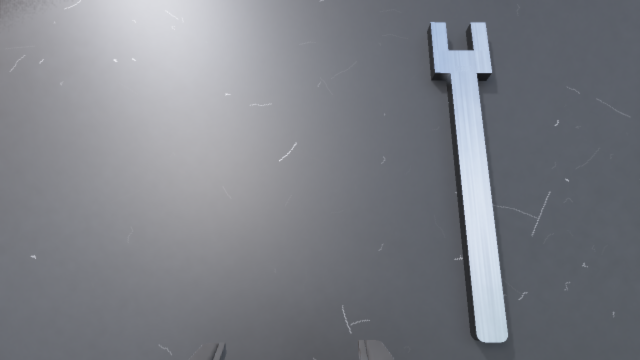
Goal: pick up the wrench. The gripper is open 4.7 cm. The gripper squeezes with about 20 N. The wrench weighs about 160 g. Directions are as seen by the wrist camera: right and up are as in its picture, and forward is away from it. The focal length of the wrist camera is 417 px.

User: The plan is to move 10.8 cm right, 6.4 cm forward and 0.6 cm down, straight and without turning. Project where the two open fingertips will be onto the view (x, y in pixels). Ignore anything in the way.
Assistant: (466, 310) and (558, 308)

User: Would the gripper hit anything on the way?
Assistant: Yes
